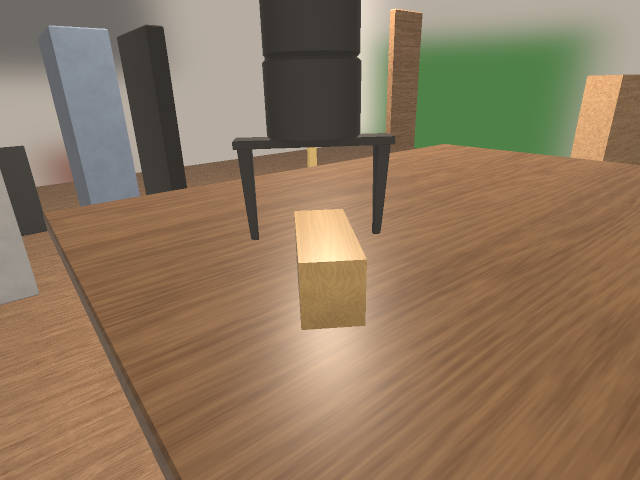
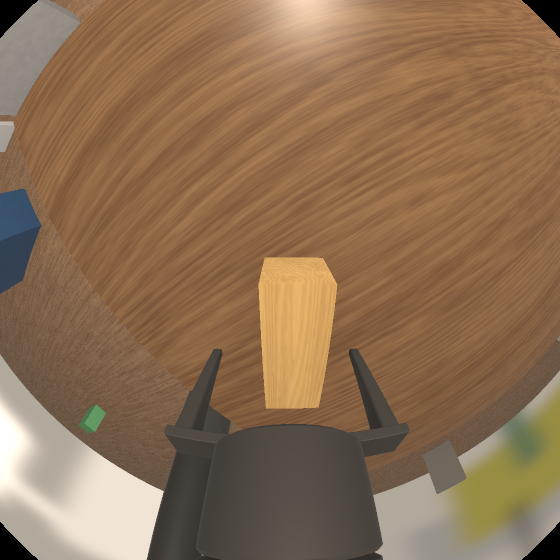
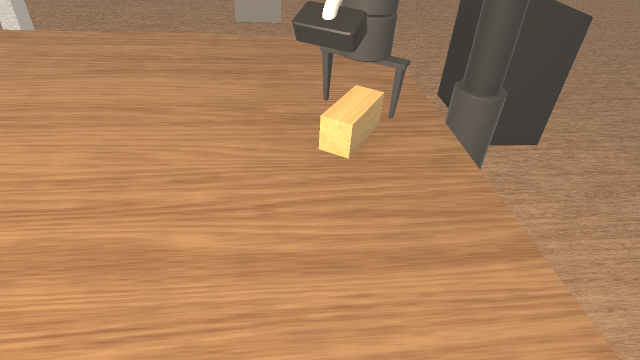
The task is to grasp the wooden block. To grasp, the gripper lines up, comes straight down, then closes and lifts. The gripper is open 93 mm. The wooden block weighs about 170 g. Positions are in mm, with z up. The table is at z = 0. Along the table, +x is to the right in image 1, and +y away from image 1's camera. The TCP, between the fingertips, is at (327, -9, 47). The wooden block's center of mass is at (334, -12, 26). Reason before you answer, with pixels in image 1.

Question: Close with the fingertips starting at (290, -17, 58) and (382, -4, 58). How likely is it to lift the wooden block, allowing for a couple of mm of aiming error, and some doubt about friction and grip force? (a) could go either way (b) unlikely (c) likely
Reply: Open fingertips: (268, 227) and (383, 220)
Their height above the table: 58 mm
Way in: clear.
Between the pads: nothing. They close 6 mm short of it.
Answer: b
